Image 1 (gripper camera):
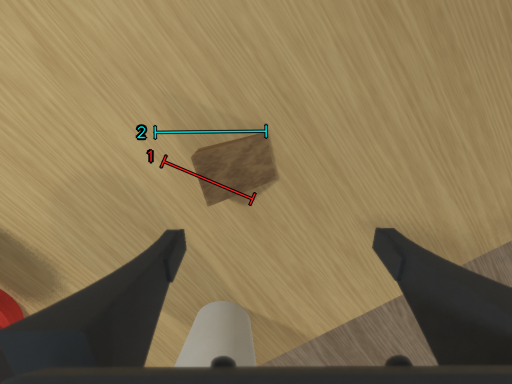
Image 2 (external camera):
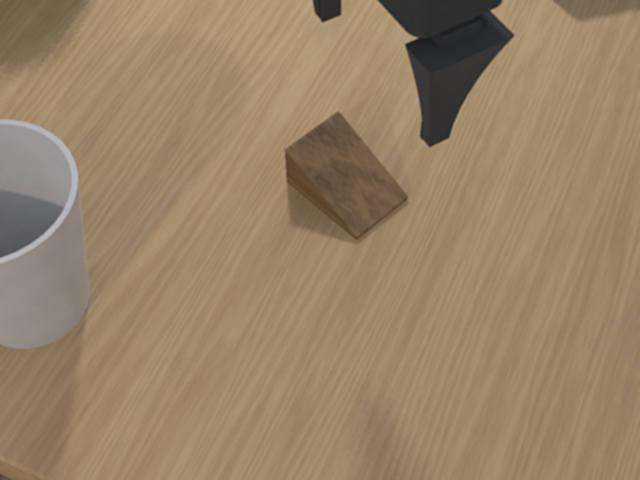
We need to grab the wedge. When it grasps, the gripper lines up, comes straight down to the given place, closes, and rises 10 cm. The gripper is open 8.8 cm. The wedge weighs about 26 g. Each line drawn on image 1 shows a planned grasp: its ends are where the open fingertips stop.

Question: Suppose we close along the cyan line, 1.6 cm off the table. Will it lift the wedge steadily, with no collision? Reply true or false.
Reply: false
